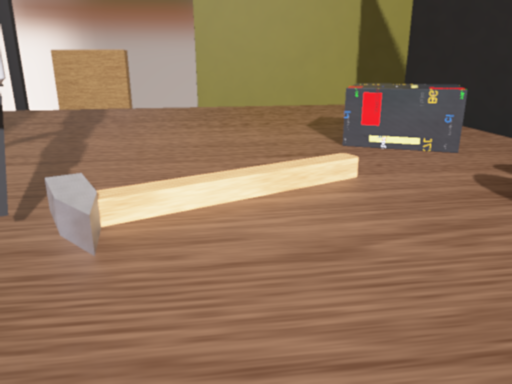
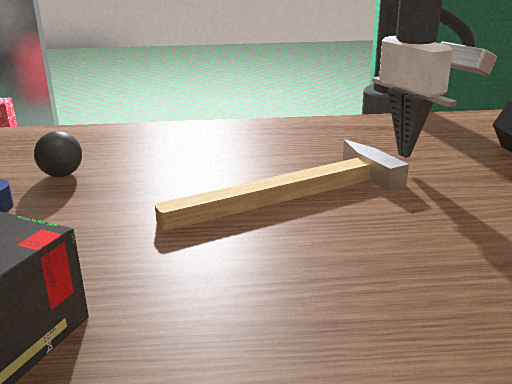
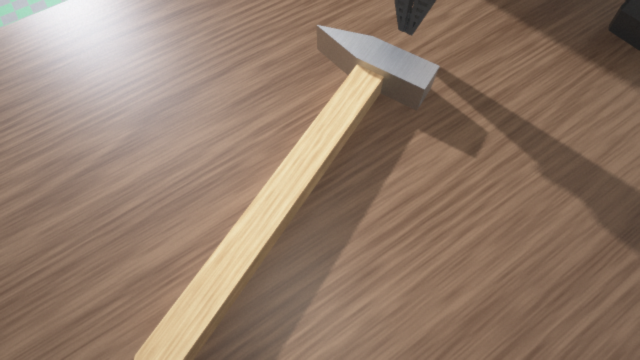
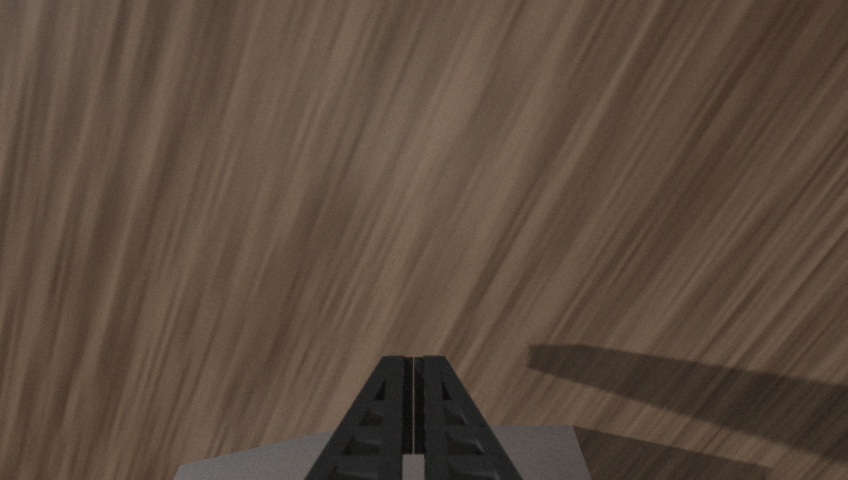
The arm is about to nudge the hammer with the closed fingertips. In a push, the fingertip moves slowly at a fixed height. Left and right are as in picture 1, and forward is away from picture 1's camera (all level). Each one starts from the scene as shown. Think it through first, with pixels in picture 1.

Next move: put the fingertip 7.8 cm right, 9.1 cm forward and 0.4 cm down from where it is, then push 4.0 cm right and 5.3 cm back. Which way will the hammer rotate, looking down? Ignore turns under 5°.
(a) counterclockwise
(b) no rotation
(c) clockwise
Center of mass: (102, 202)
Path: (158, 179) to (197, 199)
Looking along the push, its line passes 5.7 cm left of the center of mass.
Pushing on the left turns it clockwise.
Answer: c

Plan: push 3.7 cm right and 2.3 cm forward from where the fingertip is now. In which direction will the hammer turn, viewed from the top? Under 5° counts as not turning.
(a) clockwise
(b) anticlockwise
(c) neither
Center of mass: (102, 202)
Path: (2, 213) to (74, 201)
Looking along the push, its line passes 0.1 cm left of the center of mass.
That leaves almost no lever to turn it.
Answer: c

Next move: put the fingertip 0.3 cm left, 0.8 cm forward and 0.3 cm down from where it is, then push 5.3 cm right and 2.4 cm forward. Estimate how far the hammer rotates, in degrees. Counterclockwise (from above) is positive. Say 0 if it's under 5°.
Center of mass: (102, 202)
Path: (5, 212) to (98, 200)
Looking along the push, its line passes 0.1 cm left of the center of mass.
That leaves almost no lever to turn it.
Answer: 0
